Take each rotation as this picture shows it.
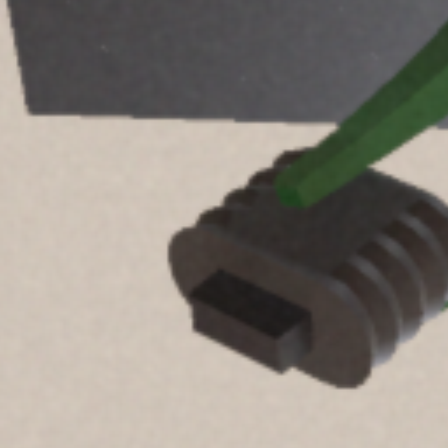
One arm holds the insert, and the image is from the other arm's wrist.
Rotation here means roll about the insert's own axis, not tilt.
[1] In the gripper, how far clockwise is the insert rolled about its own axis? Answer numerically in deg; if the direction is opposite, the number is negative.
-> 23
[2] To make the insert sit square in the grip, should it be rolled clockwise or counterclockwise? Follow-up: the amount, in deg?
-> Counterclockwise, 23°
